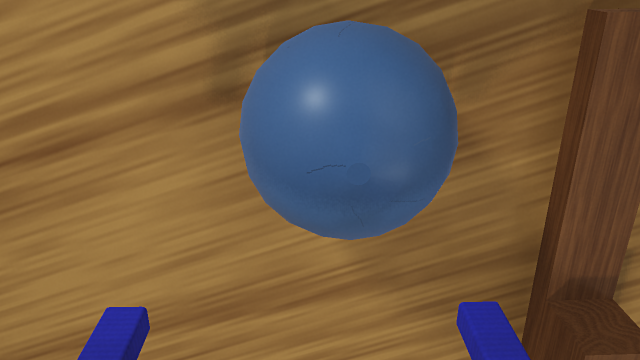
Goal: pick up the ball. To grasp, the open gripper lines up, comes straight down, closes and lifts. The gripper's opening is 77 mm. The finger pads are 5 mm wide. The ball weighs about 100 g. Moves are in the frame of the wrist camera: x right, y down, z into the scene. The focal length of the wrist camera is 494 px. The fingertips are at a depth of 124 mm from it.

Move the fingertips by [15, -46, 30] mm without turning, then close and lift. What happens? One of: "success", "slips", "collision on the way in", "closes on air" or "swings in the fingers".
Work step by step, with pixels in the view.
Open fingertips: [230, 140] and [476, 139]
Their height above the table: 41 mm
Way in: clear.
The fingers overlap it by 28 mm from their tips.
Width at the pads: 67 mm
Once gripped, the pads press on it about 10° from head-on.
Weight: about 100 g
Center of mass: [347, 132], 2 mm horizontally from the middle of where it's gripped
The pads can hold that.
Answer: success
